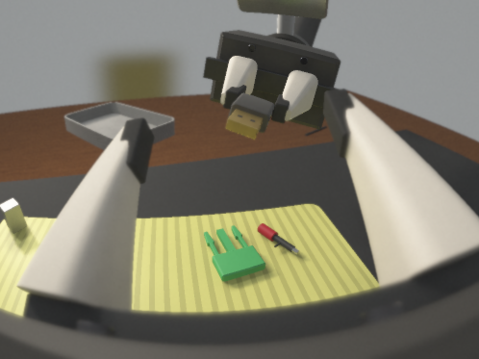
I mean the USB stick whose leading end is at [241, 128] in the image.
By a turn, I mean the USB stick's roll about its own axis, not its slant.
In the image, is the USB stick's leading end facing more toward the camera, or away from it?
Toward
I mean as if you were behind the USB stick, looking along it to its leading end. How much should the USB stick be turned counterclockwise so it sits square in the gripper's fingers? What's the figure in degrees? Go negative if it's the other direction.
-5.0
